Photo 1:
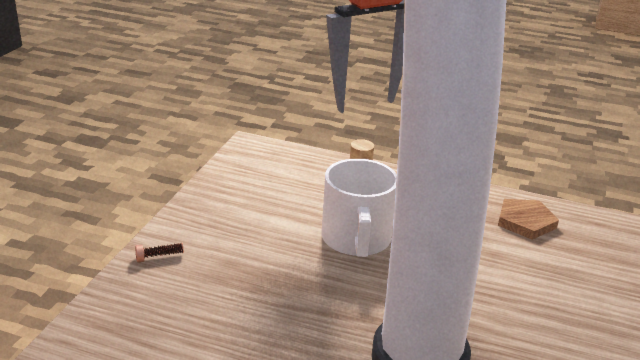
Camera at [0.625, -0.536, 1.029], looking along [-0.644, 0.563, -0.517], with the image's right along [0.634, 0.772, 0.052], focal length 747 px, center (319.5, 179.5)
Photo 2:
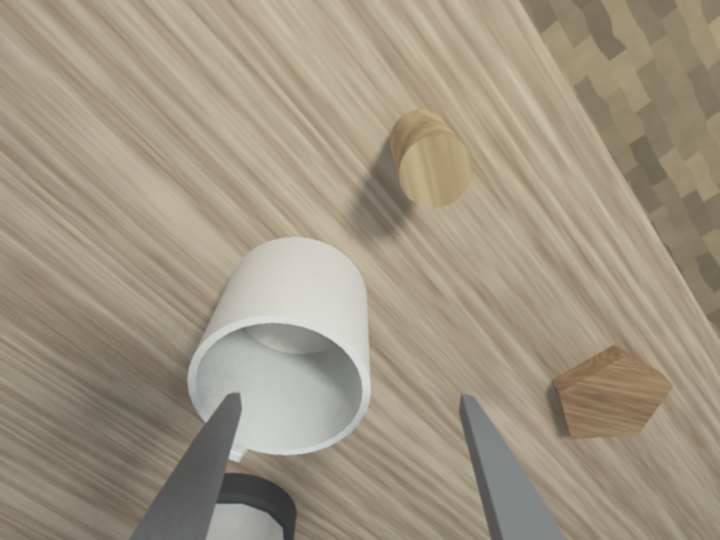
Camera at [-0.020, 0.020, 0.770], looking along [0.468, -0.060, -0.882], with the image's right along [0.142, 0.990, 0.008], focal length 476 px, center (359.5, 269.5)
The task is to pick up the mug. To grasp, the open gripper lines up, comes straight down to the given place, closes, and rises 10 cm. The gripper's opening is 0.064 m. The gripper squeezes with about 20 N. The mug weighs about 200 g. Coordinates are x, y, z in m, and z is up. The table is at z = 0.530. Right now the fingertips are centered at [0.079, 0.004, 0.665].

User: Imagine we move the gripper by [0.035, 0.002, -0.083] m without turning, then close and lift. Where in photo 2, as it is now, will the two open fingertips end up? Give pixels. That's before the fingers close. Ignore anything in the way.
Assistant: [301, 331] and [434, 332]

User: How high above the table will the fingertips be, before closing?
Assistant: 0.052 m

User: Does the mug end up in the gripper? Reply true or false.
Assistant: true

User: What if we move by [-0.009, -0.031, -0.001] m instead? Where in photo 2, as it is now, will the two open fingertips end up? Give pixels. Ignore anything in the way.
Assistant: [128, 386] and [351, 388]

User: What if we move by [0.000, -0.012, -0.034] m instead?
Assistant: [229, 335] and [408, 337]

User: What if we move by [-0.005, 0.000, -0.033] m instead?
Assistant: [257, 321] and [441, 323]

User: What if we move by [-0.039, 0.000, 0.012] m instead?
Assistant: [185, 313] and [461, 316]

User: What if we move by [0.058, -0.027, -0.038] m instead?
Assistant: [234, 444] and [385, 445]

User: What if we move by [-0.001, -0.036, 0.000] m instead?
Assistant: [120, 410] and [337, 412]

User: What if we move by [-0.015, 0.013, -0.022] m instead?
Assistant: [283, 312] and [485, 314]
